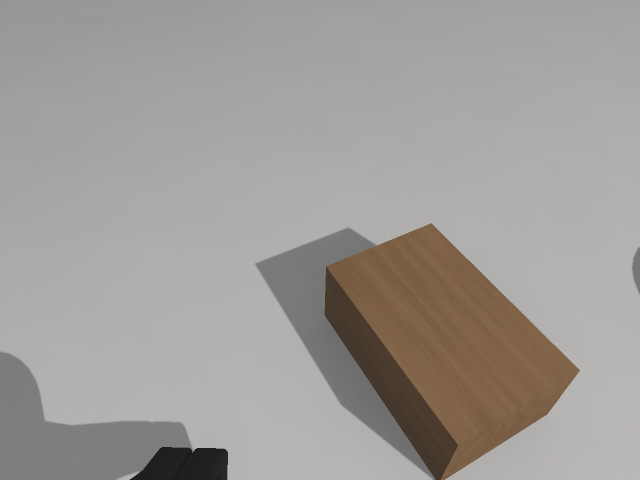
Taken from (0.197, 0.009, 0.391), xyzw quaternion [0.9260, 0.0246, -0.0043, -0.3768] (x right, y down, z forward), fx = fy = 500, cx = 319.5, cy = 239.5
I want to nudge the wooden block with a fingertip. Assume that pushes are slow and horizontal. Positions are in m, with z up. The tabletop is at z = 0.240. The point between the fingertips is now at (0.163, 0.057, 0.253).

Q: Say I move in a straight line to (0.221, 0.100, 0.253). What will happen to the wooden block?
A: It slides, and turns clockwise by about 5° (seen from above).

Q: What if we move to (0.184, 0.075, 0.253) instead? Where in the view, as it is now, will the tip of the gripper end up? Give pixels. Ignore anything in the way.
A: (281, 405)
